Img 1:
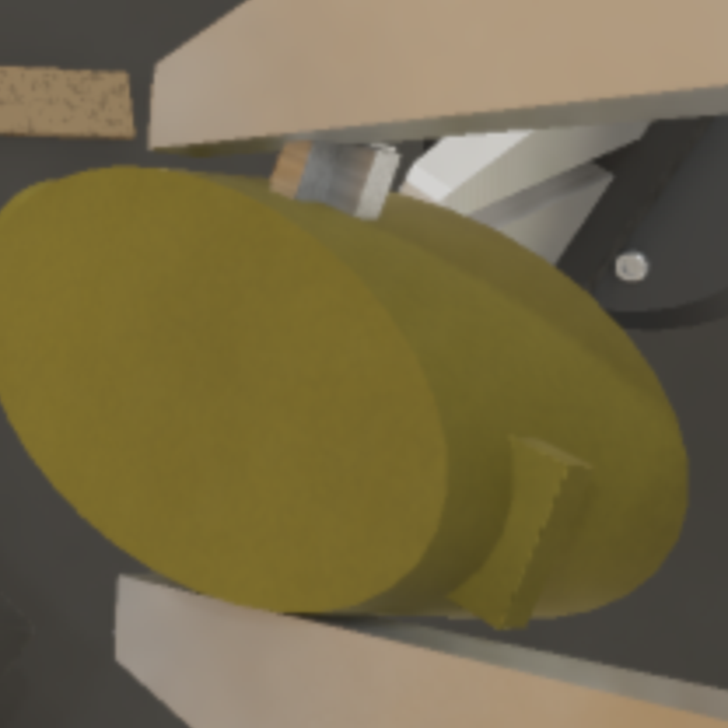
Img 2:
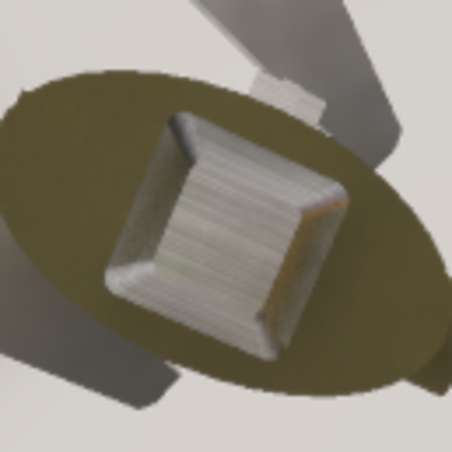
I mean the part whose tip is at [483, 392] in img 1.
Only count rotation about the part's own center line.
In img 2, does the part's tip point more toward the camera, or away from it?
Toward
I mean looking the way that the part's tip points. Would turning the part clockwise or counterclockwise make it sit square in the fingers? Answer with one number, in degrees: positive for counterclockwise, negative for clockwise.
20
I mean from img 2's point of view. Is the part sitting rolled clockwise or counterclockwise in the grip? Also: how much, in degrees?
20 degrees counterclockwise
